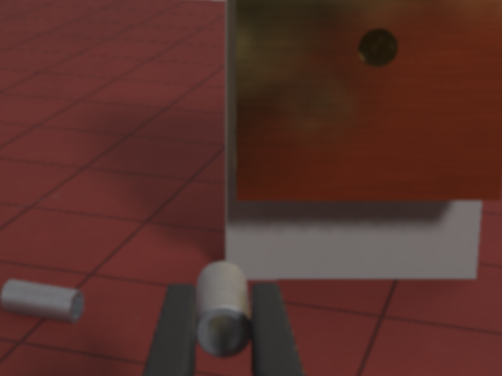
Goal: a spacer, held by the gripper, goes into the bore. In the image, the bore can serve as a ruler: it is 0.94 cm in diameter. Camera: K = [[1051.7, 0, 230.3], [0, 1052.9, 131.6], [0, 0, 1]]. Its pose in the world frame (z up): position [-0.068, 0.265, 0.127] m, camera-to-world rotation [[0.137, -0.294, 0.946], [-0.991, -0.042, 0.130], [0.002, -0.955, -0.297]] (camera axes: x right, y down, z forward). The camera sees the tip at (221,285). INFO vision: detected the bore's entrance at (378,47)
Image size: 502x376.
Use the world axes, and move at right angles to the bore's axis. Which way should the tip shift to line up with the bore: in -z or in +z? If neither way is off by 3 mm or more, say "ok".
+z
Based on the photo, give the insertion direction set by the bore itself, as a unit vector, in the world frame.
[0.99, 0.14, 0.00]
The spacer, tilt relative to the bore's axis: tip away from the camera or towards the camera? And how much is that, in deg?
5° away
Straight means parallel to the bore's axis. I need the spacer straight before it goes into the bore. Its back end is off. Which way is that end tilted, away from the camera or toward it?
Toward the camera.
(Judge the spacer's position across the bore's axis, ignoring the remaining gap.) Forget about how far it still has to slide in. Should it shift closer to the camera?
Yes
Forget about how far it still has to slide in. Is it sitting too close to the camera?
No
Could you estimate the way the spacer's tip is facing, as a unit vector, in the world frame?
[0.98, 0.16, -0.09]
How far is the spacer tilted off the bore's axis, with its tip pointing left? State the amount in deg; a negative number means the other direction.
2
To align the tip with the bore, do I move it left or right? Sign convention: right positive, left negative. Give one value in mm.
42
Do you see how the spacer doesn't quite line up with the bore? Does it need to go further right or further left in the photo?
It needs to go further right.
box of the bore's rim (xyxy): [358, 28, 397, 66]
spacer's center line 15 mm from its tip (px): (223,319)
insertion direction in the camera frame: [-0.01, -0.30, 0.95]
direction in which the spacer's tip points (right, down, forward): [-0.02, -0.21, 0.98]
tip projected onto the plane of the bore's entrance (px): (222,141)
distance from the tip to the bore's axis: 44 mm
